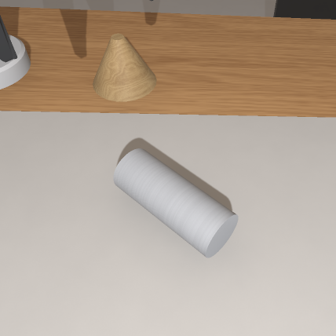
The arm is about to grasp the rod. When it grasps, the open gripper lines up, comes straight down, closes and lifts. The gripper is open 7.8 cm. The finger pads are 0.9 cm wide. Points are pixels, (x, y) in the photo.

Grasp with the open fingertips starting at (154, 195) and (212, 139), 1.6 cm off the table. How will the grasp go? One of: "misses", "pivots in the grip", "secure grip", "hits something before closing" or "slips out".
hits something before closing
